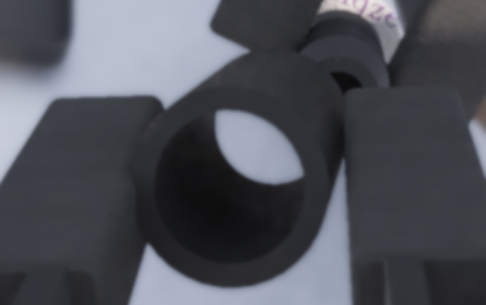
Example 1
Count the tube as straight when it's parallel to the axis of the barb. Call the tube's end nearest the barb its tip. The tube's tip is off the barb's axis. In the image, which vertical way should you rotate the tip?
Up
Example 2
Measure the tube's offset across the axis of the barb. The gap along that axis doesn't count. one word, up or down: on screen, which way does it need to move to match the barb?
up
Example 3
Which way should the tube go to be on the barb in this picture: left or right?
right
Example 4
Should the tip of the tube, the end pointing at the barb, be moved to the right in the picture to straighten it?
No
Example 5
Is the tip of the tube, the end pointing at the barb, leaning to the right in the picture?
Yes
